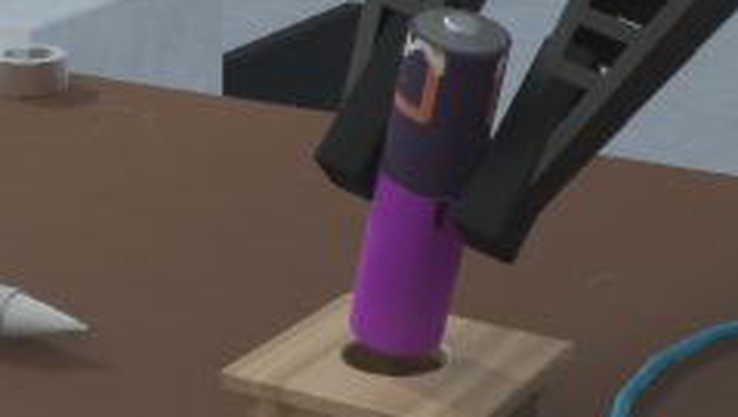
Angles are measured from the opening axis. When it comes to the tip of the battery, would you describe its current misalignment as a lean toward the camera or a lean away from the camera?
Away
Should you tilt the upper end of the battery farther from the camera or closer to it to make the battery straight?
farther
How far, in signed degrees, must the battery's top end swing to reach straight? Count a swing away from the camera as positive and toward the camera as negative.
+12.6°
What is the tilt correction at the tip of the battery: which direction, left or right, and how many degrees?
Right, 9.0°
